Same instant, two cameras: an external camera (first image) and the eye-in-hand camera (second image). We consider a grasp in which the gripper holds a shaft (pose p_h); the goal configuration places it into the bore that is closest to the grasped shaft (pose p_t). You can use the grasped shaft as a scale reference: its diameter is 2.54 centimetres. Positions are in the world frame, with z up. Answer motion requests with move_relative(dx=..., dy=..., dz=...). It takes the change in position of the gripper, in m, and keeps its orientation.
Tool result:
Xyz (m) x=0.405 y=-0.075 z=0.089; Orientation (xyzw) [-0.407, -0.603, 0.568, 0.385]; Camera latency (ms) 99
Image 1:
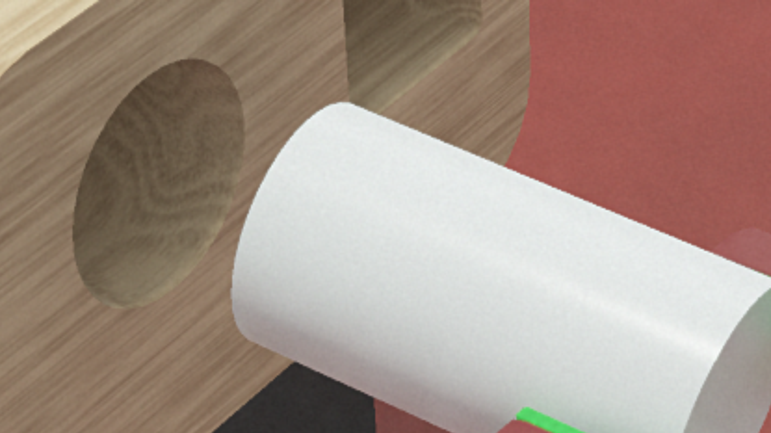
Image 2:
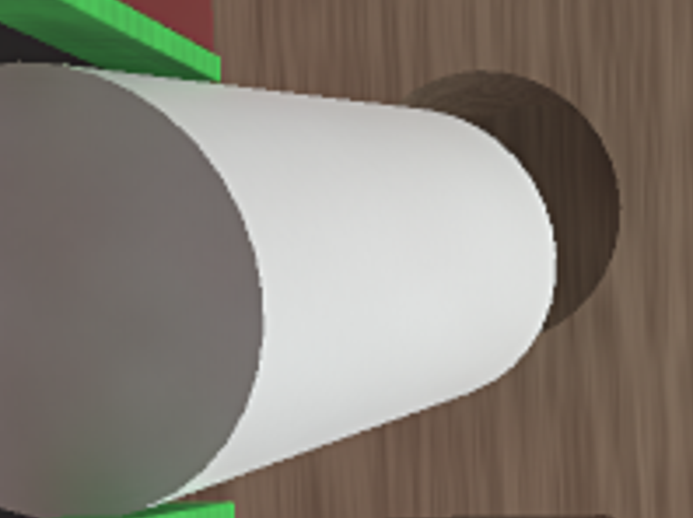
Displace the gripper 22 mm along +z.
move_relative(dx=0.000, dy=0.000, dz=0.022)
